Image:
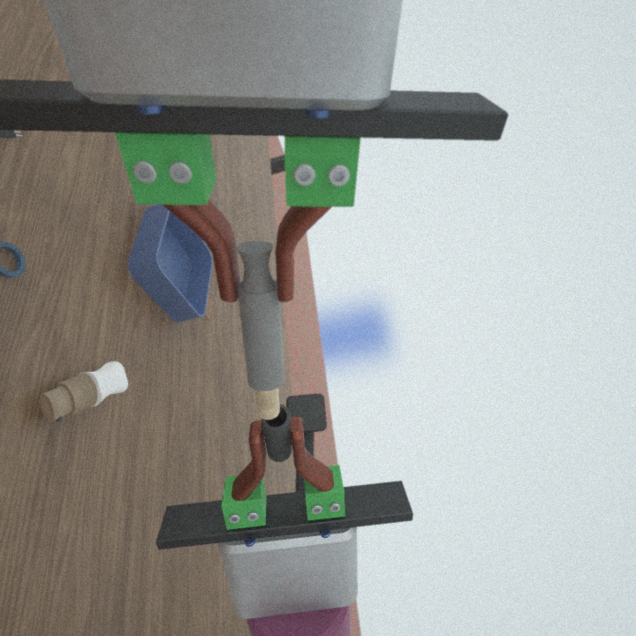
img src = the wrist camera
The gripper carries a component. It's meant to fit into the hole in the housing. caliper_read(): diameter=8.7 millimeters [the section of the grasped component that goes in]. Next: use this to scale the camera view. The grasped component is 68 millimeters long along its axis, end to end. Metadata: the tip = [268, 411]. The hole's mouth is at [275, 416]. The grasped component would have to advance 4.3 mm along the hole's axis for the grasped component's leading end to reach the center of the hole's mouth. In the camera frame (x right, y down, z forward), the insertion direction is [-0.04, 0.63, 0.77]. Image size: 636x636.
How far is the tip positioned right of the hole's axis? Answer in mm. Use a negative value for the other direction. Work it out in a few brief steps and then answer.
Tip at [268, 411], hole at [275, 416]
Gap along the axis ≈ 4.3 mm
Pushed straight in, it lands at [269, 416]
Its miss has a component of 6.4 px left
Scale that way ≈ 2.53 px/mm
Offset = 6.4 / 2.53 = 2.5 mm
Answer: -2.5
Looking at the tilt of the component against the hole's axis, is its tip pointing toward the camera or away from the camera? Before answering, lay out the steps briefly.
Tip at [268, 411]
50 mm back along its center line: [259, 298]
If it were straight, that would be at [257, 335]
The difference has a component of 42.1 px away from the camera
At about 2.5 px/mm, that's 42.1 / 2.5 = 16.8 mm
Its back end leans asin(16.8 / 50) = 20° that way, so its tip points toward the camera
Answer: toward
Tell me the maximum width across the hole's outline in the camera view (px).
23
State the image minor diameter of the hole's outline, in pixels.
21
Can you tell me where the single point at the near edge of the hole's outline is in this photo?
[277, 426]
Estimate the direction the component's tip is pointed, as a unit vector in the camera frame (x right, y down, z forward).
[-0.01, 0.86, 0.51]
